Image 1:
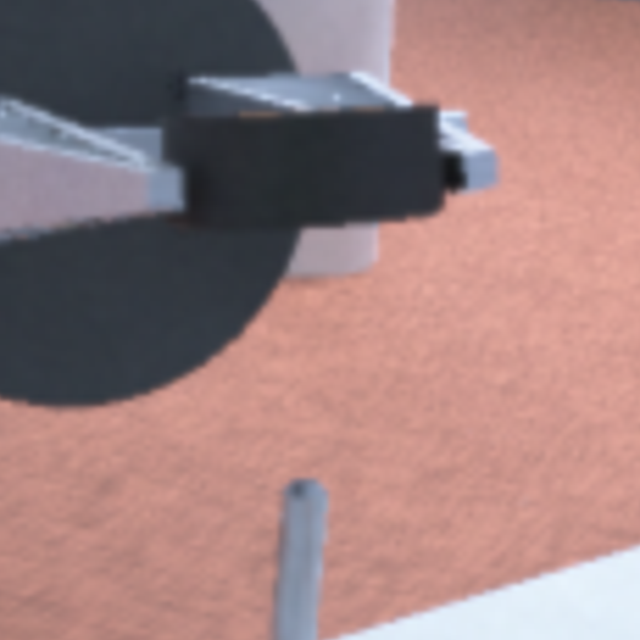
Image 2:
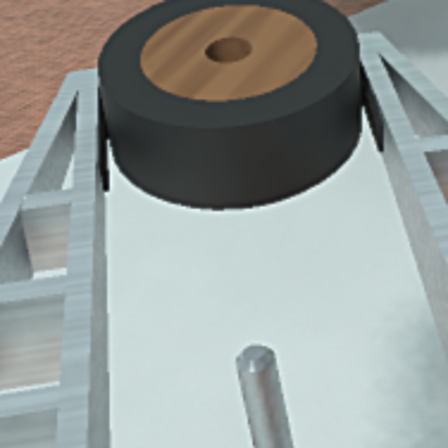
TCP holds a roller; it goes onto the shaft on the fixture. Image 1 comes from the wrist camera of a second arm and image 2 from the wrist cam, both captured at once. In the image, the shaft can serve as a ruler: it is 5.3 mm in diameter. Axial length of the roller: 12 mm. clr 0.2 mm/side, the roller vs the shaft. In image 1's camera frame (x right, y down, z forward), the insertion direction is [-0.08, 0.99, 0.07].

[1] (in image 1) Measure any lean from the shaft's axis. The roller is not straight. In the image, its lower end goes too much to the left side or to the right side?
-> right
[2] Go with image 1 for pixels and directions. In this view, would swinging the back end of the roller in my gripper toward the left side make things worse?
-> Yes
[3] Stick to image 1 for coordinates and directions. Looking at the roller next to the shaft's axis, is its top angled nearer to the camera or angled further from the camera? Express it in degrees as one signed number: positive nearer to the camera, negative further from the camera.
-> -8
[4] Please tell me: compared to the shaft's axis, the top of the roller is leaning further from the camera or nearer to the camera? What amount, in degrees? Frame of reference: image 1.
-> 8° further
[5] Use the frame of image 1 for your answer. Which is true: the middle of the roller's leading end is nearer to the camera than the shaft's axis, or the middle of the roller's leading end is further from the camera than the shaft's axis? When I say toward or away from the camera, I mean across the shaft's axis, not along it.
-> nearer
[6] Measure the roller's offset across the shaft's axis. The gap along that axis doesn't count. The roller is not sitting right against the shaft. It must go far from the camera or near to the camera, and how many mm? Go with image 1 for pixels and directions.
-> Far from the camera, by 3.5 mm.
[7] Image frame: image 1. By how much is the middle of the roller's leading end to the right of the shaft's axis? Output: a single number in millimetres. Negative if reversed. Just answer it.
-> -2.5
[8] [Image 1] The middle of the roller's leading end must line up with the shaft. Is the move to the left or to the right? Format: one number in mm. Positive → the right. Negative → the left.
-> +2.5
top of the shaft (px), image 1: (305, 481)
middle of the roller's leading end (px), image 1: (305, 220)
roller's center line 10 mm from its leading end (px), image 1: (300, 129)
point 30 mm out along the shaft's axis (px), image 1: (328, 219)
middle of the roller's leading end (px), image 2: (237, 132)
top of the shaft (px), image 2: (253, 352)
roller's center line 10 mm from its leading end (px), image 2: (230, 64)
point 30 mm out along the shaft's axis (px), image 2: (210, 149)
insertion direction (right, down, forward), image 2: [0.16, 0.93, 0.33]
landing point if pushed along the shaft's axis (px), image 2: (278, 334)
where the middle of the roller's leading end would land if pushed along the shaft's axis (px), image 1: (282, 489)
